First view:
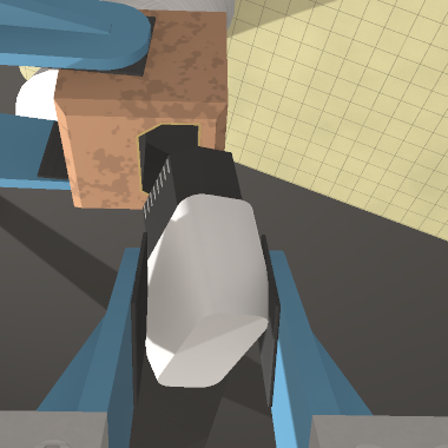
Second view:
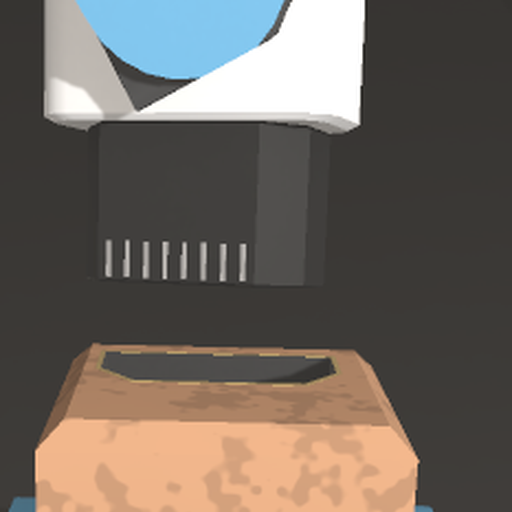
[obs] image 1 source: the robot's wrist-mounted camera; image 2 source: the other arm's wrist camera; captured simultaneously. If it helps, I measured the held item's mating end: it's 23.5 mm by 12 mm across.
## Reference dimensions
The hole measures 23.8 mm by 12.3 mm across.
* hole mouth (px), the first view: [168, 165]
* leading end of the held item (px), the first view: [182, 185]
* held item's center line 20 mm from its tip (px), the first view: [195, 264]
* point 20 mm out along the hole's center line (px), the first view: [165, 239]
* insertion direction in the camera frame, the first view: [0.00, -0.83, 0.56]
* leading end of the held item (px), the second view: [196, 283]
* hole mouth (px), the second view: [218, 367]
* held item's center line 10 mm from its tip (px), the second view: [199, 182]
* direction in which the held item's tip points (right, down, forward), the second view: [-0.03, 0.98, 0.20]
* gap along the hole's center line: 8.0 mm
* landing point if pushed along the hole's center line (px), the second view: [194, 360]
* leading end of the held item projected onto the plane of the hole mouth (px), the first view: [183, 157]
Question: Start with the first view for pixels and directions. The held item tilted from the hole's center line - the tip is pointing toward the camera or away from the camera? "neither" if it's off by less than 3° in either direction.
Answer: neither
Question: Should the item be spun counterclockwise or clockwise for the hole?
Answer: Counterclockwise
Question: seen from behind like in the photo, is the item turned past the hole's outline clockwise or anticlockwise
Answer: clockwise
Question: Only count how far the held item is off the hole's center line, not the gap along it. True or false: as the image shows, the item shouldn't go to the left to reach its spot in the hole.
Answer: False
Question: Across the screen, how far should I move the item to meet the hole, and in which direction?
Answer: 3.0 mm to the left
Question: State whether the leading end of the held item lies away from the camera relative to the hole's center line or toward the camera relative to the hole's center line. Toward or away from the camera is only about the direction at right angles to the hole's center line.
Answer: toward
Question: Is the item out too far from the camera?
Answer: No
